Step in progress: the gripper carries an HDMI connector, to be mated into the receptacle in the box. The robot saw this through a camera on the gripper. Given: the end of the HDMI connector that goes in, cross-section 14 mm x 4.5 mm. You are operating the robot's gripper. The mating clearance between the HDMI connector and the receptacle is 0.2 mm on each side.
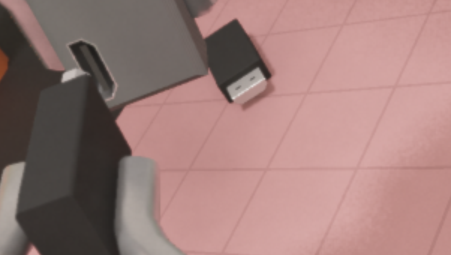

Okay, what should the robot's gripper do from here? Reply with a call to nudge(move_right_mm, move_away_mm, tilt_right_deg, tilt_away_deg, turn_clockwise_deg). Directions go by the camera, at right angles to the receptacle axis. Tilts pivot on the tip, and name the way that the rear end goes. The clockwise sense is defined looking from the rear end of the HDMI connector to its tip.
nudge(0.1, 0.1, 0, 0, 0)
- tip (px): (90, 97)
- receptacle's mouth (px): (94, 70)
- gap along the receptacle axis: 11.6 mm
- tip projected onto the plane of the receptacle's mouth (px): (94, 69)
